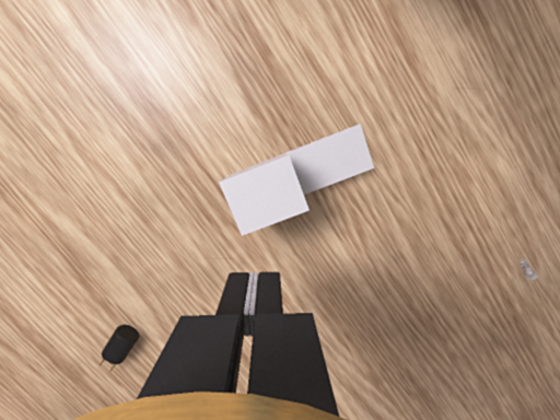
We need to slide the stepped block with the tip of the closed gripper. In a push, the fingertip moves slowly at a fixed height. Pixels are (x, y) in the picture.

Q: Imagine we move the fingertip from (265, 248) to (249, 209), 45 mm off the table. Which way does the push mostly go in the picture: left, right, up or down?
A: up

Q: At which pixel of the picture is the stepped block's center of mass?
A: (278, 183)

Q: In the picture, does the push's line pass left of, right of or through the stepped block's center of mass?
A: Left of it

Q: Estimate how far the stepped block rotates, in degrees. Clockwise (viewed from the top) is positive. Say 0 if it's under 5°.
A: 15
